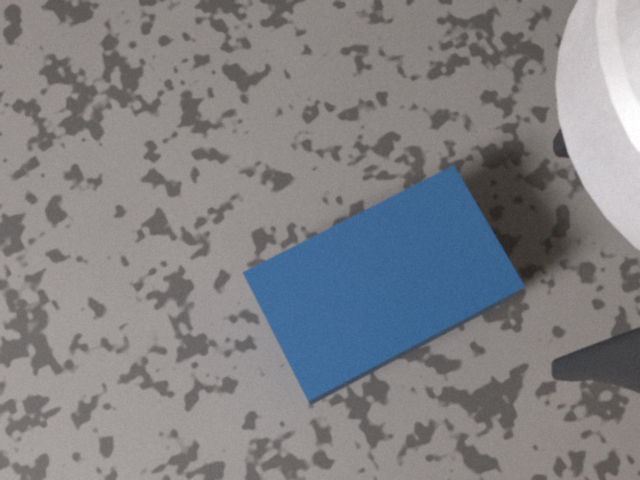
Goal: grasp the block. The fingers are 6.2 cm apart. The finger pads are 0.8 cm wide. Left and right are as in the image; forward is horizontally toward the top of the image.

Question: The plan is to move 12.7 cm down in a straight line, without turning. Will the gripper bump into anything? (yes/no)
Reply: yes
